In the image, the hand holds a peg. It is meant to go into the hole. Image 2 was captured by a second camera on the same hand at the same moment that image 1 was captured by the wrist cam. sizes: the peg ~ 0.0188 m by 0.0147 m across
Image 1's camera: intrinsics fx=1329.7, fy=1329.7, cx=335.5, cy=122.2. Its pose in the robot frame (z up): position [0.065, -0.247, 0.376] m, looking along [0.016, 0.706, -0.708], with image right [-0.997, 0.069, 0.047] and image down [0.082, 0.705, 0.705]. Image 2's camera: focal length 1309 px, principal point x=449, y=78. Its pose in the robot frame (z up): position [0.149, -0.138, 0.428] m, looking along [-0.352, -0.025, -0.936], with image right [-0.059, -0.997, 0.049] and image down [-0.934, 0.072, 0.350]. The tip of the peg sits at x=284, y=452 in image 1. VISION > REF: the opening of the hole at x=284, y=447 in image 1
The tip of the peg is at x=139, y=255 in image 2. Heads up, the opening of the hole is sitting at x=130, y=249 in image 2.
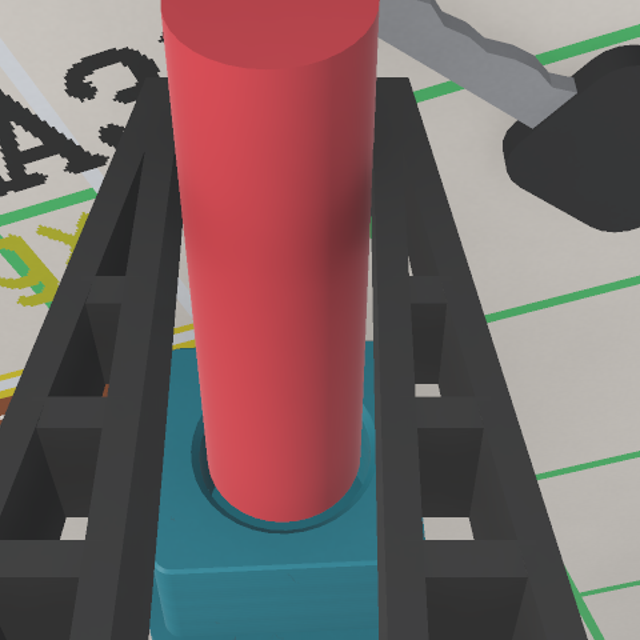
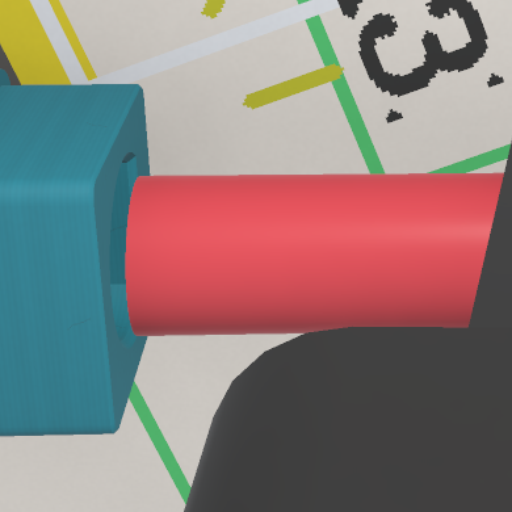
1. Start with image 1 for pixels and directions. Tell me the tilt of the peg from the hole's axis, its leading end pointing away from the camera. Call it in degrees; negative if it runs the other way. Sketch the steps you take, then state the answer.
If it were straight, the peg would be seen about 31° from end-on
It's seen about 32° from end-on
Its tail end leans 32 - 31 = 1° further from the camera, so its leading end points nearer to the camera
So: -1
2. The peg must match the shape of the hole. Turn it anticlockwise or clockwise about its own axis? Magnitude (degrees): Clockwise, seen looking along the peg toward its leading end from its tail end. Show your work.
Across its leading end, its midline runs from x=208, y=452 to x=360, y=453
Matched to the hole, that would run from x=208, y=455 to x=360, y=449
So it's rolled about 3° clockwise
So: anticlockwise, 3°
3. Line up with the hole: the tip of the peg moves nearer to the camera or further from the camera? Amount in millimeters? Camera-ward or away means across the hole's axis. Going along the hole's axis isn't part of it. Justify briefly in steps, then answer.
Image 1: leading end at x=284, y=452, hole at x=284, y=447
Image 2: leading end at x=139, y=255, hole at x=130, y=249
Let g be the gap along the axis, d the offset away from image 1's camera, and s the offset to the right in image 1
s ≈ -0.1 mm
In image 1 it looks -0.6 mm out along the axis: 0.52 g + 0.85 d = -0.6
In image 2 it looks 1.1 mm out along the axis: 0.98 g + 0.16 d + 0.09 s = 1.1
Solving: g = 1.4 mm, d = -1.6 mm
So: further, 1.6 mm
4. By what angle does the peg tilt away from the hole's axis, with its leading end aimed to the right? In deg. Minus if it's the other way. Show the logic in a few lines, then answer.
Leading end at x=284, y=452
50 mm back along its center line: x=275, y=168
If it were straight, that would be at x=268, y=175
The difference has a component of 7.2 px to the right
At about 10.39 px/mm, that's 7.2 / 10.39 = 0.7 mm
Its tail end leans asin(0.7 / 50) = 1° that way, so its leading end points to the left
So: -1
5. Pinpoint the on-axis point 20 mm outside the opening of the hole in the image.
x=279, y=352
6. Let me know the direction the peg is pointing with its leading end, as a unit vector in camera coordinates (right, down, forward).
[-0.01, 0.72, 0.69]
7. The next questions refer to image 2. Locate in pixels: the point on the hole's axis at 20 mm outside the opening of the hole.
x=298, y=247
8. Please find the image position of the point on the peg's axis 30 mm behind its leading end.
x=393, y=252
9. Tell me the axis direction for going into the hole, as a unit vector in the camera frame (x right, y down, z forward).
[-1.00, 0.01, -0.05]
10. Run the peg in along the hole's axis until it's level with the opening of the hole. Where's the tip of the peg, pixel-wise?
x=127, y=255
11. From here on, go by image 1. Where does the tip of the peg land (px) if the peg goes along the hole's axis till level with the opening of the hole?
x=284, y=458
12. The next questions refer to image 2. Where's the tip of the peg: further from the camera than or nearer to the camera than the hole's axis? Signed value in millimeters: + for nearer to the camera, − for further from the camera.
1.4
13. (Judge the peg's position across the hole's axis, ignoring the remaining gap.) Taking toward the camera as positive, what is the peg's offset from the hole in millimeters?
1.4 mm
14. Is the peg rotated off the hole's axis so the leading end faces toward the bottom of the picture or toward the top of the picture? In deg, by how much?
0°
